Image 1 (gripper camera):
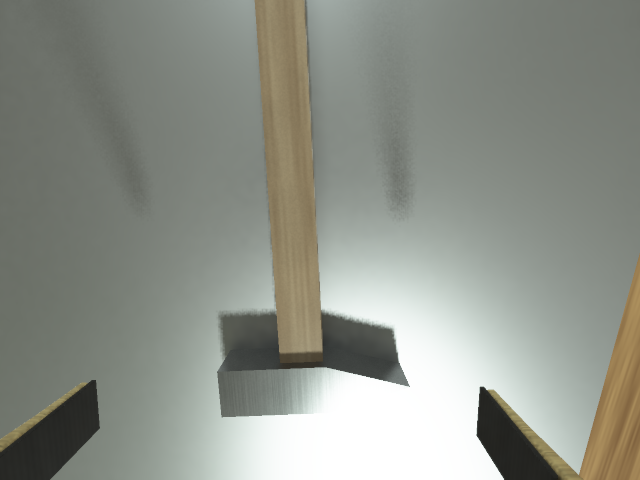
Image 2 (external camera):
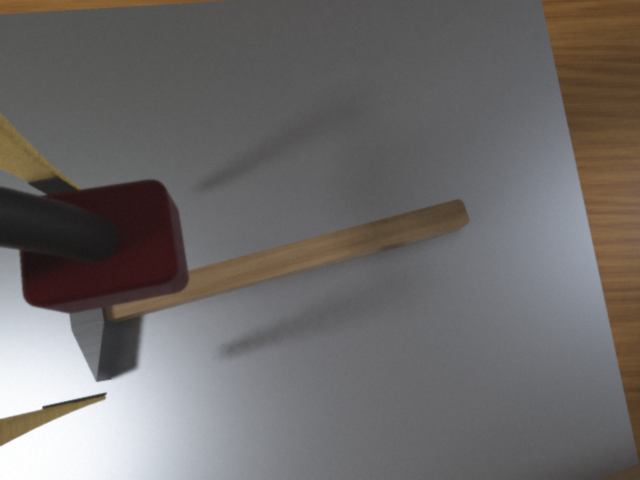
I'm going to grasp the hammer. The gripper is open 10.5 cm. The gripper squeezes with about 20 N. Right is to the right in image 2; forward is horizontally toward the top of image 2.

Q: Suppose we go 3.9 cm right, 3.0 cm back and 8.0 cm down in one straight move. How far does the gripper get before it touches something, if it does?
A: About 7.5 cm
